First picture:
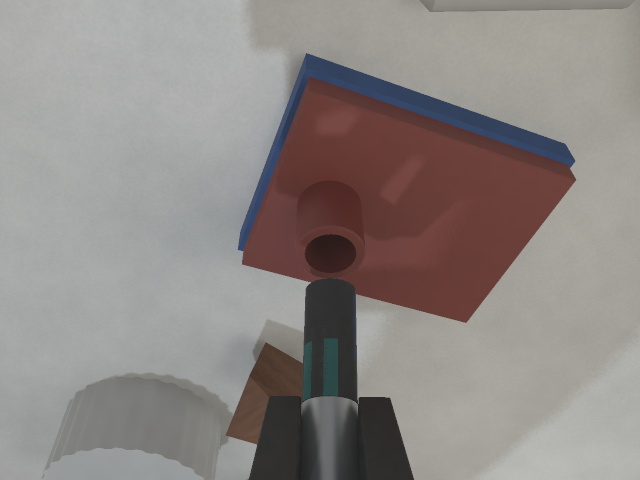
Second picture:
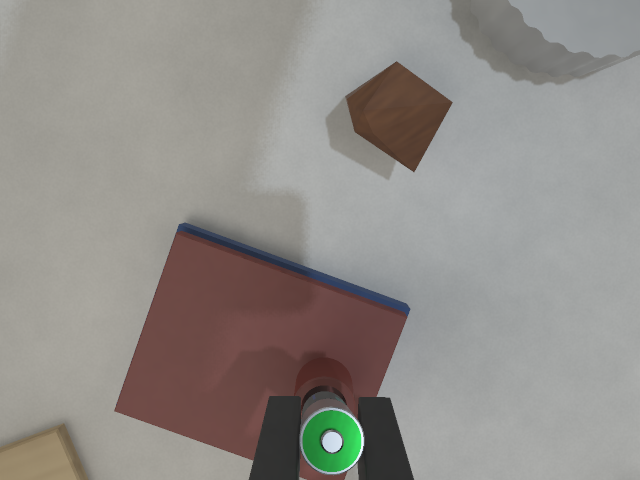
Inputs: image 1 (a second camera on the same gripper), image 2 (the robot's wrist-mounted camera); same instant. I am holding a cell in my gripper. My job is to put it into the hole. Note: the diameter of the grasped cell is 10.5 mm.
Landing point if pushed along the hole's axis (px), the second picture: (324, 400)
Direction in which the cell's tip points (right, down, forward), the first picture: [0.02, -0.83, 0.56]
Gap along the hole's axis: 9.1 mm
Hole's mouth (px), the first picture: (330, 254)
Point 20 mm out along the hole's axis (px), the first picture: (332, 322)
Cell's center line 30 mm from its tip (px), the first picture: (329, 433)
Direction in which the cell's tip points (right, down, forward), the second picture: [-0.02, 0.18, 0.98]
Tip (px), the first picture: (330, 289)
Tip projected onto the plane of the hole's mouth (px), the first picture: (329, 260)

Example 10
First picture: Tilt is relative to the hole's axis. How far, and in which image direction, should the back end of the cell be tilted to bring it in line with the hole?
2° to the right
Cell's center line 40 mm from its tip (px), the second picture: (331, 437)
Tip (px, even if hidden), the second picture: (324, 414)

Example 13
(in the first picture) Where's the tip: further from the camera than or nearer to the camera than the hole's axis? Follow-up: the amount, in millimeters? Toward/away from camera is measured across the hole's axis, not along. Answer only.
Further, 1.8 mm

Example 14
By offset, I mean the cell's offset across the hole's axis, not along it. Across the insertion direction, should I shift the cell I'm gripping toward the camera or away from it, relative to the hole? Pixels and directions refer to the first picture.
I should shift it toward the camera.

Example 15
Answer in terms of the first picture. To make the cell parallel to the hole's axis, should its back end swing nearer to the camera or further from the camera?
Nearer
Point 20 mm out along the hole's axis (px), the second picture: (324, 442)
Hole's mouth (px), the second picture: (324, 407)
